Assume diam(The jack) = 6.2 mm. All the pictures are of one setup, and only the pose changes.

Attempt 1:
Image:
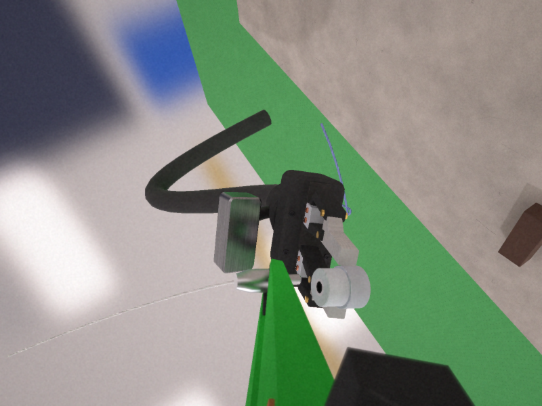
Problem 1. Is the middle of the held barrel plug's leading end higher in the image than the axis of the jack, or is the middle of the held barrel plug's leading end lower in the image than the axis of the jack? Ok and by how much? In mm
higher, 4 mm
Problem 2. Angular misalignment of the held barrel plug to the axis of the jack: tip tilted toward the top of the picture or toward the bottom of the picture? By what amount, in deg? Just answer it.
up, 1°

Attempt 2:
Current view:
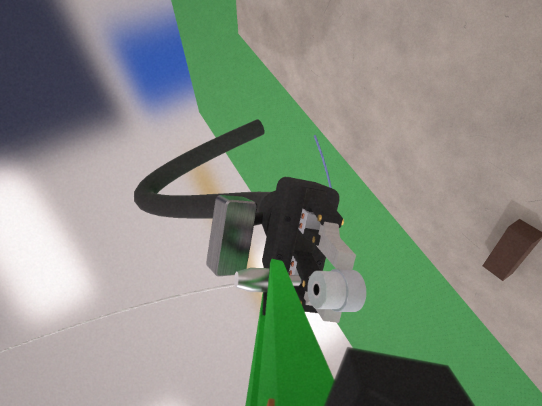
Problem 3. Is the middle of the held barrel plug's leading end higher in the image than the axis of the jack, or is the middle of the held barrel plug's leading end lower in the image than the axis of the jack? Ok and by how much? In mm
higher, 4 mm
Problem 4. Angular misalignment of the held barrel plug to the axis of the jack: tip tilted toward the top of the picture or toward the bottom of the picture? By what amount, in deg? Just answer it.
up, 1°

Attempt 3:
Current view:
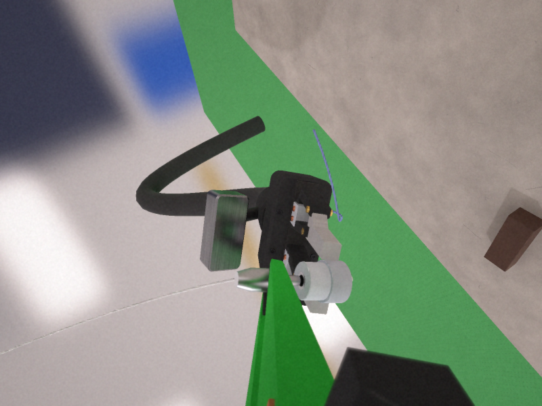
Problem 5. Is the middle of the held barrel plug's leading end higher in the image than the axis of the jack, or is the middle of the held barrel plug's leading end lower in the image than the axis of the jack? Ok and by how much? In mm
0 mm
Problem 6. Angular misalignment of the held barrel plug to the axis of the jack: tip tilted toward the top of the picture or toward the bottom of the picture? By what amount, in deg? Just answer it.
0°

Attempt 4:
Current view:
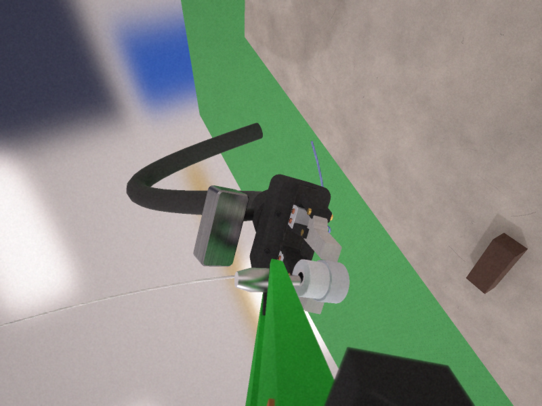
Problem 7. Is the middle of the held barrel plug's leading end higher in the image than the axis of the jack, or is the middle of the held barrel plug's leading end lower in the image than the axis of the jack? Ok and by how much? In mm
lower, 2 mm
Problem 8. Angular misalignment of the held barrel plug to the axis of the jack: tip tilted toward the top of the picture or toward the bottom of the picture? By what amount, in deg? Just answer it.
up, 6°

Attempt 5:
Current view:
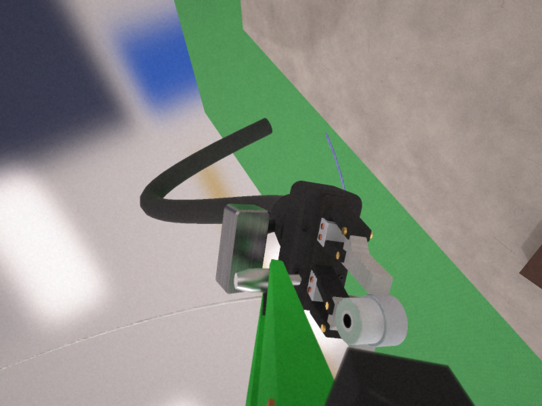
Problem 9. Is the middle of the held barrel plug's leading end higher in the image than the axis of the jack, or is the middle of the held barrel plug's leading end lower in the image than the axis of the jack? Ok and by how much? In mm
higher, 19 mm
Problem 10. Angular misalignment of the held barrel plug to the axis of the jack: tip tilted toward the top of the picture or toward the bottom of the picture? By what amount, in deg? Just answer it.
up, 2°

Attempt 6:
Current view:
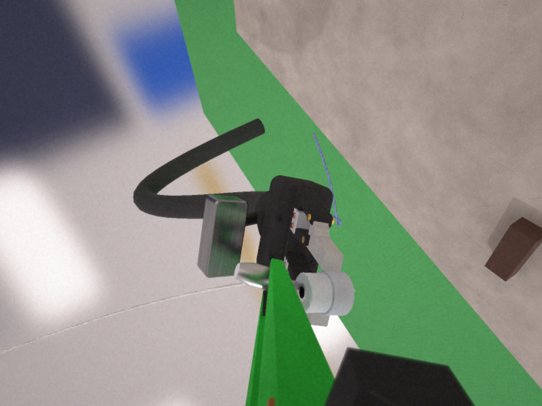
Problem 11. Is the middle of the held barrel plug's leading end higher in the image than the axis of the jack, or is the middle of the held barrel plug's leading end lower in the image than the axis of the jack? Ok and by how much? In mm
higher, 3 mm
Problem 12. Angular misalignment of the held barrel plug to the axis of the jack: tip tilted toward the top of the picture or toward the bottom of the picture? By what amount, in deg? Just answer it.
down, 12°

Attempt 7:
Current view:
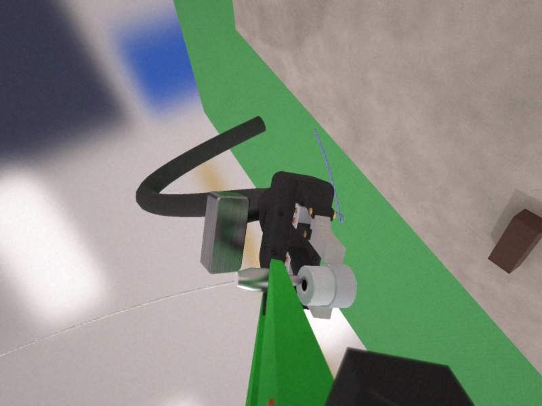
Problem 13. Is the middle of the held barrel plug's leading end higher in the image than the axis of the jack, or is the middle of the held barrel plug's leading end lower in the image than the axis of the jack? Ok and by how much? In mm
higher, 2 mm
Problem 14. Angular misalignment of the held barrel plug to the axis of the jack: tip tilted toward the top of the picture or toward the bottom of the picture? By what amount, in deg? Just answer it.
0°

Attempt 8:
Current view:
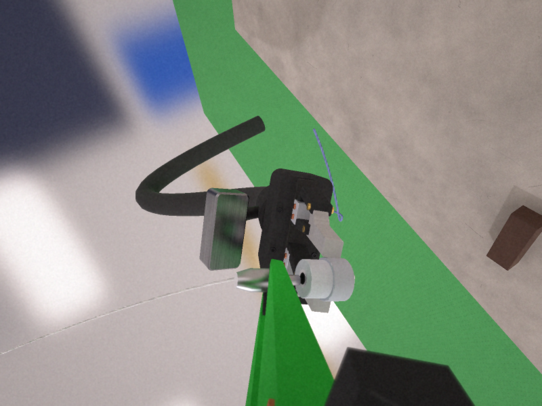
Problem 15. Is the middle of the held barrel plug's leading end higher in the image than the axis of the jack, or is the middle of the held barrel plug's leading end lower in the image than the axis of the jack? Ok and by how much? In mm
lower, 1 mm
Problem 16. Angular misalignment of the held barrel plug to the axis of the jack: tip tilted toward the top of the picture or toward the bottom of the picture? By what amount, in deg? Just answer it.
up, 1°
